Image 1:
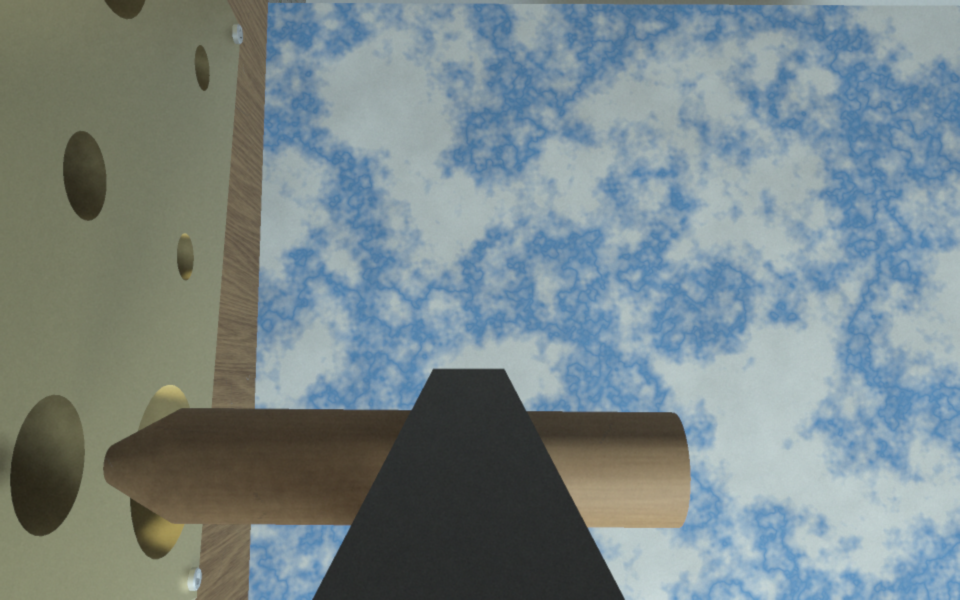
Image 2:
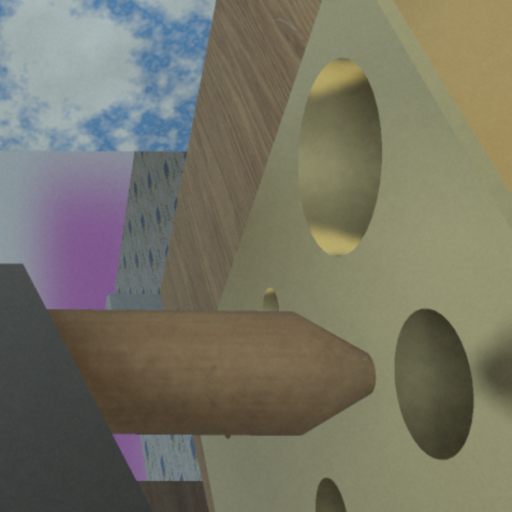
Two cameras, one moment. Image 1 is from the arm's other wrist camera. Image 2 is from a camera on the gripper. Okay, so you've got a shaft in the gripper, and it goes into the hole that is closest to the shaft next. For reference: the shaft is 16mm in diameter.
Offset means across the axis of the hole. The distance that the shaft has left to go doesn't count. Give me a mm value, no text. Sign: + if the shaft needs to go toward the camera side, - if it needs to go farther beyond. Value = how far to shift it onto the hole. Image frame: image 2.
0.8
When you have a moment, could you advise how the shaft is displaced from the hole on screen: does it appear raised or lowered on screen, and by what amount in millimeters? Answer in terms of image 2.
Raised, 1.2 mm
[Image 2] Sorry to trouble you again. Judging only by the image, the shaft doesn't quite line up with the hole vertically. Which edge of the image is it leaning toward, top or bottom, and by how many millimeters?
Top, 1.2 mm
